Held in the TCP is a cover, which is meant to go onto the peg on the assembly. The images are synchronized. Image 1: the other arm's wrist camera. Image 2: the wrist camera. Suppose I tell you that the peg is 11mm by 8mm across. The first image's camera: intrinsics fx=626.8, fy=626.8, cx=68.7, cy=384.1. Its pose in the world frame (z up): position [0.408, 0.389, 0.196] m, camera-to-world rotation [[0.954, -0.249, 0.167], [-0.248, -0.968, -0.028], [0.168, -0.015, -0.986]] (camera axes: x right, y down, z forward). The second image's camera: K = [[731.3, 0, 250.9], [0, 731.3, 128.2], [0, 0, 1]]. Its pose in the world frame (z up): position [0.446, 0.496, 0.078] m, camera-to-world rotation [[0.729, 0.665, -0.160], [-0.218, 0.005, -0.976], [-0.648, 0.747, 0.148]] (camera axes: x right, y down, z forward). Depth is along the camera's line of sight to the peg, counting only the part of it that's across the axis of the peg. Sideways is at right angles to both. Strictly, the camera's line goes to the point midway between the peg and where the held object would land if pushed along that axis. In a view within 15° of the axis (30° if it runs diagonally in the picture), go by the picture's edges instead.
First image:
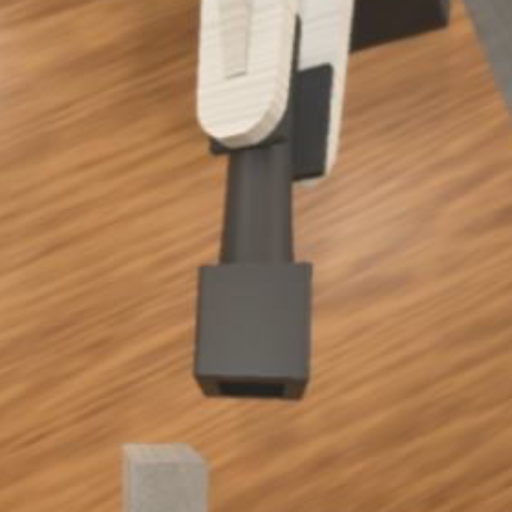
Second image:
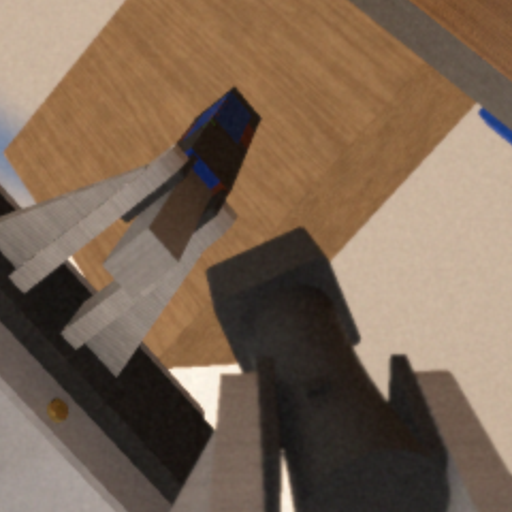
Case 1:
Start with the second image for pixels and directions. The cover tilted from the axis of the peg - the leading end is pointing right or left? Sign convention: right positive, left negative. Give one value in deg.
-11

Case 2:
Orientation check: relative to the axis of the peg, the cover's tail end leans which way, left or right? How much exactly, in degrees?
right, 11°

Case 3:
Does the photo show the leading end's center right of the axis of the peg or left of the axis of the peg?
right

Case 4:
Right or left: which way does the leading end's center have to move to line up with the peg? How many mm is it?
left, 21.8 mm

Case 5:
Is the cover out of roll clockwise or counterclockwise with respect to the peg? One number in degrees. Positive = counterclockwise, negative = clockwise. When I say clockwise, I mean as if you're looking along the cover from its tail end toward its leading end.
-18

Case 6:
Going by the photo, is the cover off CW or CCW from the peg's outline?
It's off 18° CW.

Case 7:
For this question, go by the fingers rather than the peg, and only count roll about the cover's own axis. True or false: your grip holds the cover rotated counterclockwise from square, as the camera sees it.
True

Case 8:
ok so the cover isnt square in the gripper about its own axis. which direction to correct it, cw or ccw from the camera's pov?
cw

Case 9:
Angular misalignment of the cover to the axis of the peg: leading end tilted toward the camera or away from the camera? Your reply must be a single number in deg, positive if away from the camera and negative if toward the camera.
10

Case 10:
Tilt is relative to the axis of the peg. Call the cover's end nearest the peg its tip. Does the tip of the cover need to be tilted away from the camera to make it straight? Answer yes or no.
no
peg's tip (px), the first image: [161, 452]
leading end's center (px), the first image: [250, 389]
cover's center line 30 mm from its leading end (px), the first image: [258, 191]
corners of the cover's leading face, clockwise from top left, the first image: [191, 376], [310, 379], [302, 401], [203, 397]
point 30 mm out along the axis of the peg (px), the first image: [165, 185]
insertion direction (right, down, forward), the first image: [0.00, 1.00, 0.08]
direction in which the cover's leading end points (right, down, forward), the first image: [-0.08, 0.98, -0.16]
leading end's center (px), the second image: [271, 285]
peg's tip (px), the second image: [139, 263]
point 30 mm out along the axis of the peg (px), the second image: [83, 356]
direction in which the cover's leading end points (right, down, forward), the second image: [-0.13, -0.14, 0.98]
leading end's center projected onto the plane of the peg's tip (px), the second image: [273, 271]
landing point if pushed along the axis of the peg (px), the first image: [249, 429]

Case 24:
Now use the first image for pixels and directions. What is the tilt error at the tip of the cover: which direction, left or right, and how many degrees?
Left, 2°

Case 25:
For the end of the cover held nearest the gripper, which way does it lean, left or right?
right
